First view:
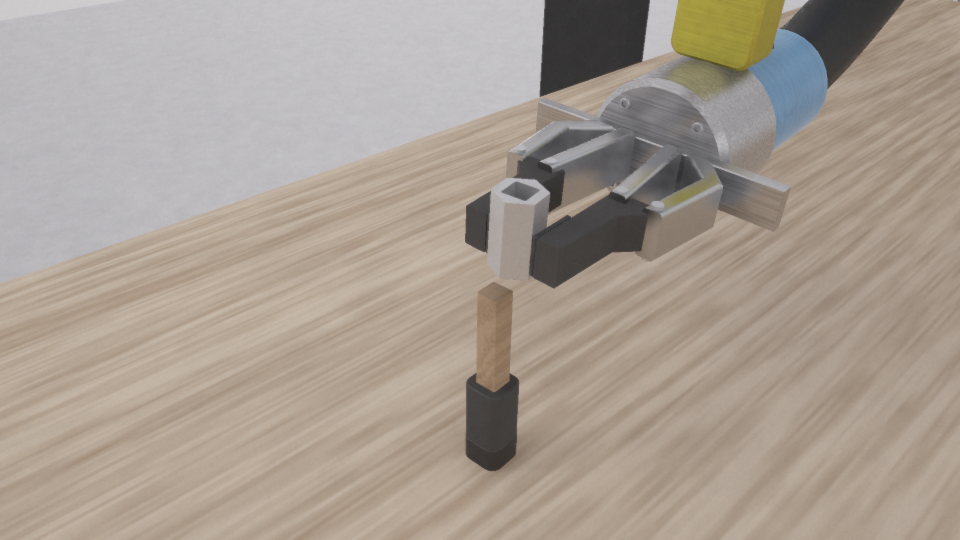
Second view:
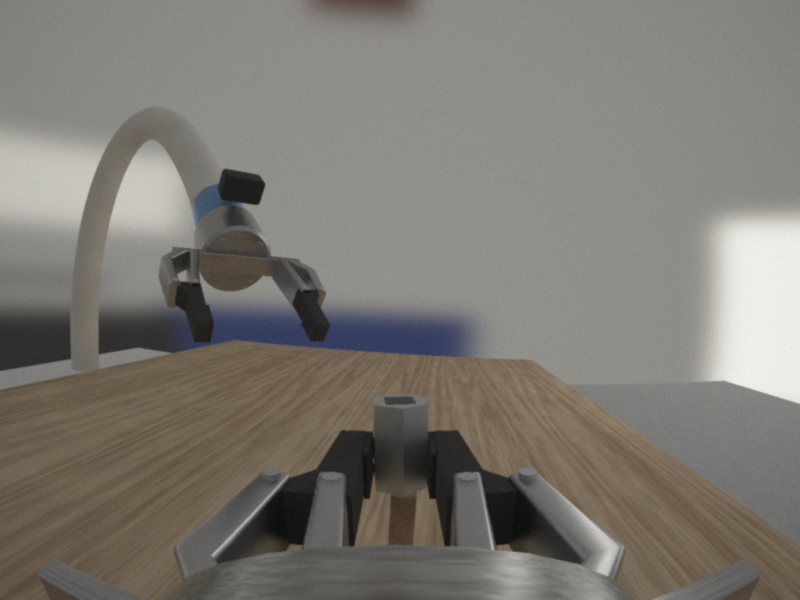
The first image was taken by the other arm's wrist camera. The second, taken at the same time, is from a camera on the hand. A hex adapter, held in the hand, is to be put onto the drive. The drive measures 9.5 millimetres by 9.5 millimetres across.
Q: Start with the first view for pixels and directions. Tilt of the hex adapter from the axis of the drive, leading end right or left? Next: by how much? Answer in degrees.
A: left, 2°
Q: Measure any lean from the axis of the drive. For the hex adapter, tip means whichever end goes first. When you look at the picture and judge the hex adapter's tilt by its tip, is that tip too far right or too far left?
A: The tip is too far left.
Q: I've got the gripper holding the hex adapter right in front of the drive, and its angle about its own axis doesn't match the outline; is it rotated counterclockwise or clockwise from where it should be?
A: It's rotated 7° counterclockwise from where it should be.
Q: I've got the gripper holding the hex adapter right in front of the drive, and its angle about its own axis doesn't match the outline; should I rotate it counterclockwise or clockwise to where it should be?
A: Rotate it 7° clockwise.
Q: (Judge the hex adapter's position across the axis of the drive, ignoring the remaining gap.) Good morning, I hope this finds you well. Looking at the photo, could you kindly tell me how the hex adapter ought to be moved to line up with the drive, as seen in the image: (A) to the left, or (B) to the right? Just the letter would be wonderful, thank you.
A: A
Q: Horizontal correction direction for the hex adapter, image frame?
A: left
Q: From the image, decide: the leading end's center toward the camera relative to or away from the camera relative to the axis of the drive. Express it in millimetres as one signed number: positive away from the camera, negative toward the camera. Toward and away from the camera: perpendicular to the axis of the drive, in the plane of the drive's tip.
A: 5.3
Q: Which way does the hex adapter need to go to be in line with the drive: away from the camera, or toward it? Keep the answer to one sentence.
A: It needs to go toward the camera.
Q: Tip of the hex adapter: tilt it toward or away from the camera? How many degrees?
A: Toward, 2°
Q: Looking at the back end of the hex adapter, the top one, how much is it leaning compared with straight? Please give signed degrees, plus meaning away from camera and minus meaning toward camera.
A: -2°
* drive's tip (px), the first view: (495, 291)
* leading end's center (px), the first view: (514, 266)
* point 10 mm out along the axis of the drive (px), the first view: (495, 268)
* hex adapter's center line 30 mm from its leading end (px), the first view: (520, 192)
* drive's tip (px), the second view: (403, 491)
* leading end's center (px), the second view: (399, 483)
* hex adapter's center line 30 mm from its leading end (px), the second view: (399, 402)
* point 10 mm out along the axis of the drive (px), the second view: (405, 468)
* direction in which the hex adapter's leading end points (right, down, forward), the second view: [0.00, 1.00, 0.00]
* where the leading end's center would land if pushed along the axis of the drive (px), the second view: (398, 502)
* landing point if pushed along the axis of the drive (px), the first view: (513, 284)
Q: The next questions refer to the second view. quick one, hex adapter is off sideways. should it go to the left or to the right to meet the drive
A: to the right
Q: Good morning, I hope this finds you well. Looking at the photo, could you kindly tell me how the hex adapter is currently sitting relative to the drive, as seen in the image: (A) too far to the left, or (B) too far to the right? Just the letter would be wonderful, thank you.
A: A
